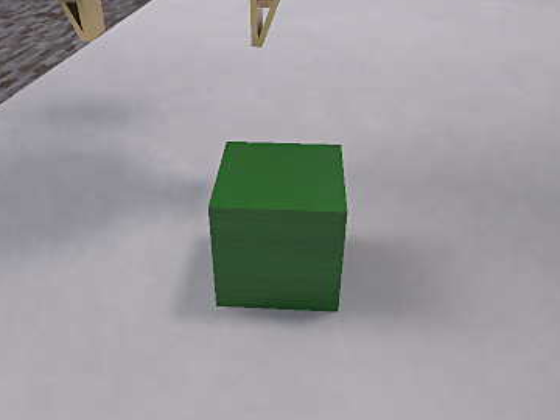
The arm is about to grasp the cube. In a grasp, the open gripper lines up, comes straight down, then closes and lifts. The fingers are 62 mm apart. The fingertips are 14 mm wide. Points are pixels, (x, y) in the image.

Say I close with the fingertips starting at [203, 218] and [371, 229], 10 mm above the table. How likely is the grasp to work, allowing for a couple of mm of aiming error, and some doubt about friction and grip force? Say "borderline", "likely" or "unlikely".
likely
